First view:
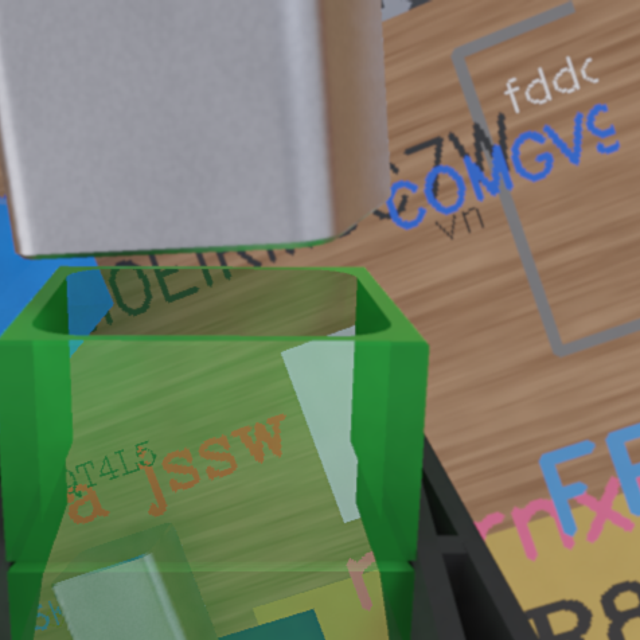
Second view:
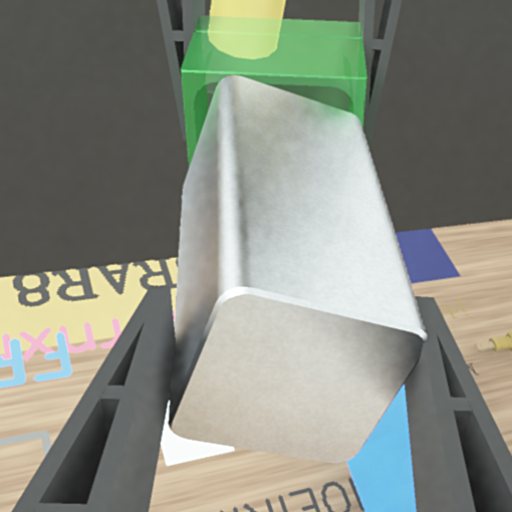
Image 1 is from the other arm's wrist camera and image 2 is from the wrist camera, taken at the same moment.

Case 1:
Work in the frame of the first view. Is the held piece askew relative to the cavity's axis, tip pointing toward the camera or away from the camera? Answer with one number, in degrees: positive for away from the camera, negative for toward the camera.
0
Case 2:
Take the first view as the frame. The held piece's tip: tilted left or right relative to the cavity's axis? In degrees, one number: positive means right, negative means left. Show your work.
Tip at [216, 227]
20 mm back along its center line: [198, 53]
If it were straight, that would be at [216, 53]
The difference has a component of 18.4 px left
At about 8.68 px/mm, that's 18.4 / 8.68 = 2.1 mm
Its tail end leans asin(2.1 / 20) = 6° that way, so its tip points right
Answer: 6
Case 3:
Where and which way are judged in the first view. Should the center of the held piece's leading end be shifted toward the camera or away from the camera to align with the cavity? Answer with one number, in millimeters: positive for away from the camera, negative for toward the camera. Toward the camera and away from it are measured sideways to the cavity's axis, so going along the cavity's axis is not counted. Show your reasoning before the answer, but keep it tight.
The first view: tip at [216, 227], cavity at [212, 297]
The second view: tip at [270, 158], cavity at [274, 156]
Let g be the gap along the axis, d the offset away from the first view's camera, and s the offset to the right in the first view
s ≈ 0.4 mm
In the first view it looks 8.4 mm out along the axis: 0.98 g + 0.2 d = 8.4
In the second view it looks 0.6 mm out along the axis: 0.49 g + 0.87 d + 0.07 s = 0.6
Solving: g = 9.5 mm, d = -4.7 mm
Answer: 4.7
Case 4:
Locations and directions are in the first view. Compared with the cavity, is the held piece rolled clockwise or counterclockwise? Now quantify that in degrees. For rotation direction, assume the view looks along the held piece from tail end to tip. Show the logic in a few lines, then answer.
Across its tip, its midline runs from [83, 234] to [362, 219]
Matched to the cavity, that would run from [68, 242] to [364, 212]
So it's rolled about 20° clockwise
Answer: Clockwise, 20°
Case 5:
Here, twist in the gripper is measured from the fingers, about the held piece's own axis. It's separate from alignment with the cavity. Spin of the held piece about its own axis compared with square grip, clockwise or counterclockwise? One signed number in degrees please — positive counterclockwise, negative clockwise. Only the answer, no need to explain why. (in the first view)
-19
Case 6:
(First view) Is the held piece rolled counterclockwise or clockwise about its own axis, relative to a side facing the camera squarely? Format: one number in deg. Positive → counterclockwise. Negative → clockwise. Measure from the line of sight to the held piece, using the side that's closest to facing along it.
-21
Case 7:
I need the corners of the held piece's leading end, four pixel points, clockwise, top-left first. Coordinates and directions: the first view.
[9, 261], [140, 213], [391, 198], [325, 247]
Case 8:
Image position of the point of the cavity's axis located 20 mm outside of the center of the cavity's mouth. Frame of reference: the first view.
[212, 136]
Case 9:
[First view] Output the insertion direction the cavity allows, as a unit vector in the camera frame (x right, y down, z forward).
[-0.01, 0.96, 0.29]
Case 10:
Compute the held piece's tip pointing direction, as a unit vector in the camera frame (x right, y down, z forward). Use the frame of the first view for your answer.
[0.10, 0.95, 0.29]
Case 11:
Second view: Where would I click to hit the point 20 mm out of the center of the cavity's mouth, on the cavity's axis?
[270, 196]
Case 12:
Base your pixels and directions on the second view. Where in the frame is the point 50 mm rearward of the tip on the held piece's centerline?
[284, 282]
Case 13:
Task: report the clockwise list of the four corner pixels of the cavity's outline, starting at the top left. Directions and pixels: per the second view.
[191, 80], [355, 87], [346, 222], [202, 217]
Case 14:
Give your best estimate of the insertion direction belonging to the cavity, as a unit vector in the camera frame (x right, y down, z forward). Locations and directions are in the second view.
[-0.01, -0.64, 0.77]
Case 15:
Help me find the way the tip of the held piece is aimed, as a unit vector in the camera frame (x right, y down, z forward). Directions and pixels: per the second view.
[-0.12, -0.64, 0.76]
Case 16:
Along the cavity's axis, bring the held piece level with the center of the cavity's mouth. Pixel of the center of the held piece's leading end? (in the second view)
[272, 140]
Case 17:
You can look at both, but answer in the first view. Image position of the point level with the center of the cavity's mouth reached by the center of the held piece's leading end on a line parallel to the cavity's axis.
[215, 305]
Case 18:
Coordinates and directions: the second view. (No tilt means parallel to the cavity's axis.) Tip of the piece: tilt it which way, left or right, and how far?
6° to the right
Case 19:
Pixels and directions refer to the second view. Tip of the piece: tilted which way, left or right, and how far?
6° to the left
